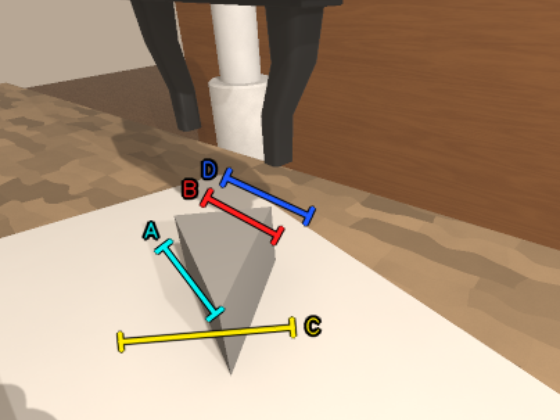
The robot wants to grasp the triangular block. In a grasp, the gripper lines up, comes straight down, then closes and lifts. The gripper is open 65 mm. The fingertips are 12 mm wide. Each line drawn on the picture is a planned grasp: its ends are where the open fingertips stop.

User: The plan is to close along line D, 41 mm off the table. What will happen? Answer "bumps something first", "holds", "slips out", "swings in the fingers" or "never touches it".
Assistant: never touches it
